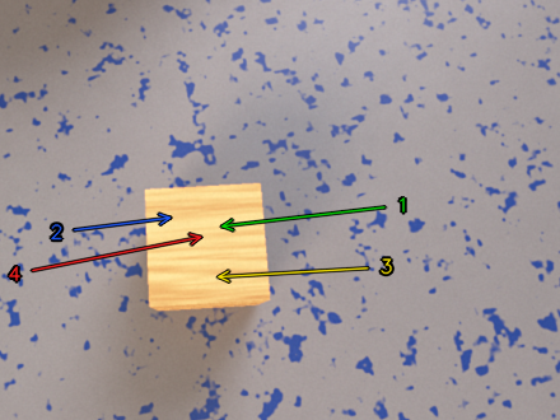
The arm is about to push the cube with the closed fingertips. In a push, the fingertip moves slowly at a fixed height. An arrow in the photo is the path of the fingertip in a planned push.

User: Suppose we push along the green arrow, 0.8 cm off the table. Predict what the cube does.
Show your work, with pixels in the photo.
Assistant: The push goes from [384, 207] to [222, 226].
In the photo, it goes mostly left.
The center of mass is at [205, 251].
The push's line passes above the center of mass.
Pushing left, above the center of mass, turns it counterclockwise.
Answer: It slides, and turns counterclockwise by about 25° (seen from above).
